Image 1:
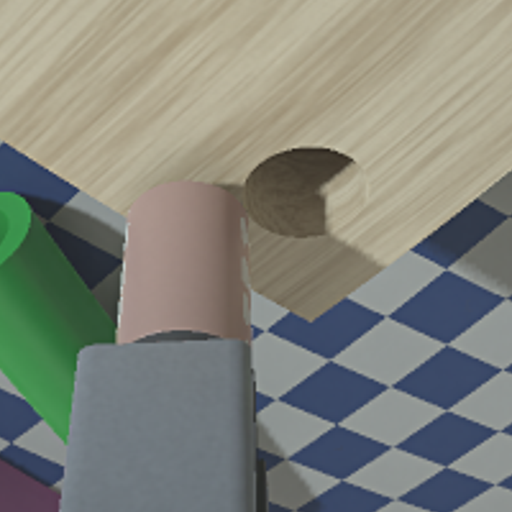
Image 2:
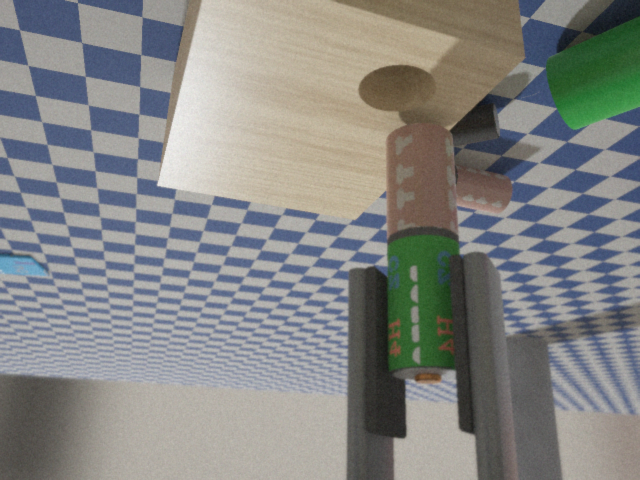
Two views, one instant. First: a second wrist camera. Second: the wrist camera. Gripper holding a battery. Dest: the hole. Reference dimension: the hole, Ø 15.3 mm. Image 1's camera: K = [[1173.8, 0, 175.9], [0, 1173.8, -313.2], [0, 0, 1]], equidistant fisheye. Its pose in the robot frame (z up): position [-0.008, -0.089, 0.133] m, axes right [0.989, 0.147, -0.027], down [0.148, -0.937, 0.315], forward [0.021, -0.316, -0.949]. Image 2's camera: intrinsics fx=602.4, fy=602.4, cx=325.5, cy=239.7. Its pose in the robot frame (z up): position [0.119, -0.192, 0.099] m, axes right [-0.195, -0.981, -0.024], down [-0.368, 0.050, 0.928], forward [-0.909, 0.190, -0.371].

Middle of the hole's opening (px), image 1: [306, 193]
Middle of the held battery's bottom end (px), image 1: [187, 221]
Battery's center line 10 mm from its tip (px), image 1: [185, 282]
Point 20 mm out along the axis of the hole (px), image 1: [317, 316]
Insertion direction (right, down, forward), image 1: [0.03, -0.32, 0.95]
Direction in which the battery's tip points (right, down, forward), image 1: [0.03, -0.32, 0.95]
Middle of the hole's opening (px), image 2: [396, 89]
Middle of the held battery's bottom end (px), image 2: [418, 139]
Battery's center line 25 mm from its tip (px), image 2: [423, 248]
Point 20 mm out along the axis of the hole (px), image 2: [399, 179]
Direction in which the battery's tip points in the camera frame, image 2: [0.02, -0.93, 0.37]
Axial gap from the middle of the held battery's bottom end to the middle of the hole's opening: 3.5 mm
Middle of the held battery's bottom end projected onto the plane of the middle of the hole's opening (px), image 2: [418, 125]
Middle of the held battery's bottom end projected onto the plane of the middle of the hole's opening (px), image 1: [188, 201]
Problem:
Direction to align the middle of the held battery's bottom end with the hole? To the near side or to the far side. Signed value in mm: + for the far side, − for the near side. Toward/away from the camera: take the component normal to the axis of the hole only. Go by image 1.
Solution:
-0.6
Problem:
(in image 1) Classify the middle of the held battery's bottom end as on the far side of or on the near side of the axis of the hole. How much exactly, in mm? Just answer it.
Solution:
0.6 mm to the far side
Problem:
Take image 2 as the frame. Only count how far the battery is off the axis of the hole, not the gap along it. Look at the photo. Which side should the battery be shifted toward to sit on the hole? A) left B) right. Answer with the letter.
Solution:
A
